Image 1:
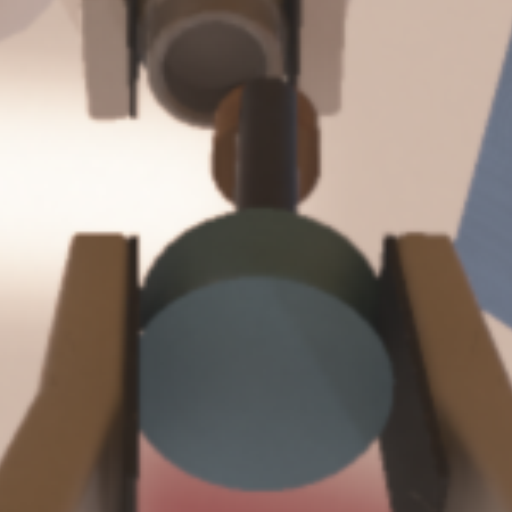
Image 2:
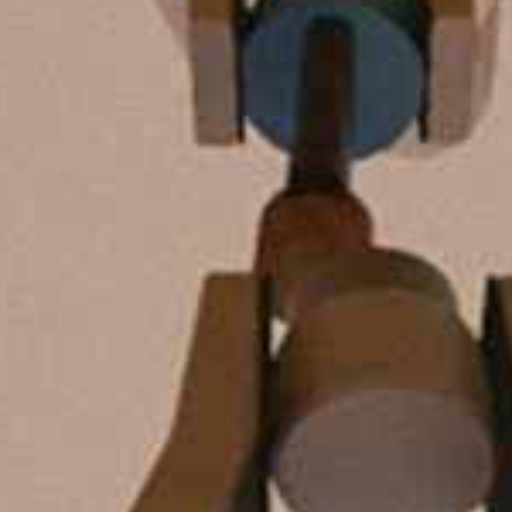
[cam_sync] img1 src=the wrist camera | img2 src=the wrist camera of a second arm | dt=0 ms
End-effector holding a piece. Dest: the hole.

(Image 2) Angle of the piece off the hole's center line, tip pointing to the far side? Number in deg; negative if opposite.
3.0
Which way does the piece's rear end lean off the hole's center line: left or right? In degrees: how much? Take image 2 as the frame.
4.6 degrees right
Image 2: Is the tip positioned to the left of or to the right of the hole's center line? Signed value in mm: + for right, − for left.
-6.5
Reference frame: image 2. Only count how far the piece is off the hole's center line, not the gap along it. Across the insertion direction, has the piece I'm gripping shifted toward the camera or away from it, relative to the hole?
It has shifted away from the camera.
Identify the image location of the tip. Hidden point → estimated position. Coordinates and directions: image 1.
[266, 126]
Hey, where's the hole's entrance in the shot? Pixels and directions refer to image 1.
[215, 71]
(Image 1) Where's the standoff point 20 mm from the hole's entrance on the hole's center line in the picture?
[220, 149]
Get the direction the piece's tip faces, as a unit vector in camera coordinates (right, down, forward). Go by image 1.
[0.07, -0.54, 0.84]
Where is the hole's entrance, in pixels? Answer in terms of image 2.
[372, 316]
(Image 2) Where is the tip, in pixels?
[310, 286]
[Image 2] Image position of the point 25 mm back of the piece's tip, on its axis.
[322, 162]
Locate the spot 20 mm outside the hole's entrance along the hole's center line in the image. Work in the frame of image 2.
[363, 214]
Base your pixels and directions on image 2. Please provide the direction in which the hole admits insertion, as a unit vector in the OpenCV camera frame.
[0.02, 0.59, -0.81]
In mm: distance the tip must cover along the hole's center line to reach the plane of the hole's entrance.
9.5 mm
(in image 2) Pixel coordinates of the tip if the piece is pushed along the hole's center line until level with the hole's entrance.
[312, 337]
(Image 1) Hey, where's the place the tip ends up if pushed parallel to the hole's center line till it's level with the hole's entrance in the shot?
[262, 90]
